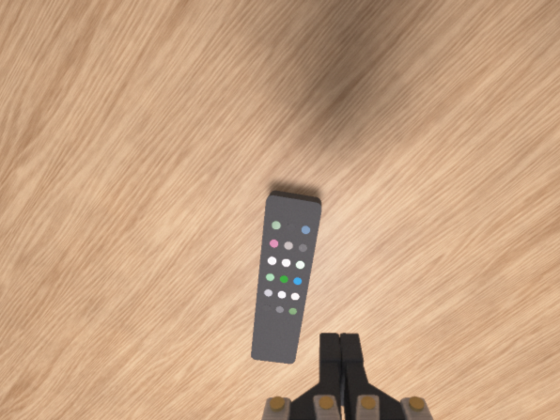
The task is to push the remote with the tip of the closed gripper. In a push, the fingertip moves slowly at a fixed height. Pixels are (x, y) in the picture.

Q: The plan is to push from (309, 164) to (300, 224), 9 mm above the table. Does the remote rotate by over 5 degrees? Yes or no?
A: No
